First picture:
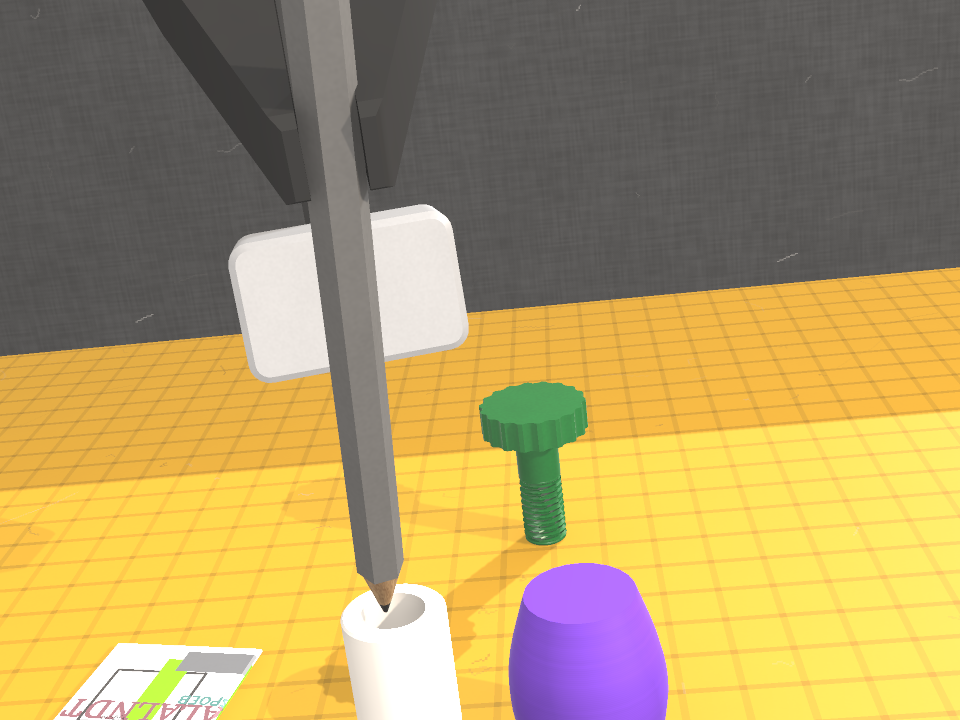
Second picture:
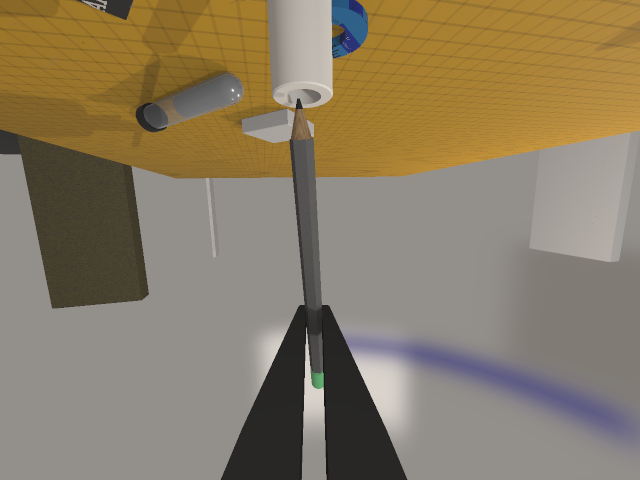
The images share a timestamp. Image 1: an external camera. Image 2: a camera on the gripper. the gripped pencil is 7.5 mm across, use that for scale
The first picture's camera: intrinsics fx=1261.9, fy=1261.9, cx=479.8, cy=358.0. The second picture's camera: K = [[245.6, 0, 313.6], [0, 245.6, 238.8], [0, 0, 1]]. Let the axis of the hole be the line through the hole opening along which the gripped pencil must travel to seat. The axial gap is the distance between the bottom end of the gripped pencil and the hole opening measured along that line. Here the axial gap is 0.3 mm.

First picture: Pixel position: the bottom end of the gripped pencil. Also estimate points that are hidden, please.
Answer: x=385, y=610

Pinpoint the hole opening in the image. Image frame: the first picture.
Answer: x=393, y=610

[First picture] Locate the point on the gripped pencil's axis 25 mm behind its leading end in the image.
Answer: x=373, y=500

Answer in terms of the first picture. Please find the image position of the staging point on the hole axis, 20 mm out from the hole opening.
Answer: x=375, y=499

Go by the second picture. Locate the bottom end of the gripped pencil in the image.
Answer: x=298, y=98

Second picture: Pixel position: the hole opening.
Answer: x=302, y=97

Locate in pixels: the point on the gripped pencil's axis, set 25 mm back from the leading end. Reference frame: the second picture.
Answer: x=304, y=185

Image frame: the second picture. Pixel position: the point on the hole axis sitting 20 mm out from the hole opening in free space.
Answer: x=304, y=170

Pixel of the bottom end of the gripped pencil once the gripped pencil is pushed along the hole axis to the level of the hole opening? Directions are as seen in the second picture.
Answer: x=298, y=97

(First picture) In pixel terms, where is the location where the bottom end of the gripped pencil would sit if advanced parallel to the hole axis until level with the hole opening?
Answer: x=385, y=612

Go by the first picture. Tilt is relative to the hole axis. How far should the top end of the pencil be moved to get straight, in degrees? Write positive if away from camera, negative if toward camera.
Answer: +18.8°

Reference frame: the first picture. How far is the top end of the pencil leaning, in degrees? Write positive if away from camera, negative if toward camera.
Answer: -18.8°

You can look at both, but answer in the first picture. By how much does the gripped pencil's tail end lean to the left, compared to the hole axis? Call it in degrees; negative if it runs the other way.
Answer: -1.7

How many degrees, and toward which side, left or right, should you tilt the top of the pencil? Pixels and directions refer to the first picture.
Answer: 1.7 degrees, left
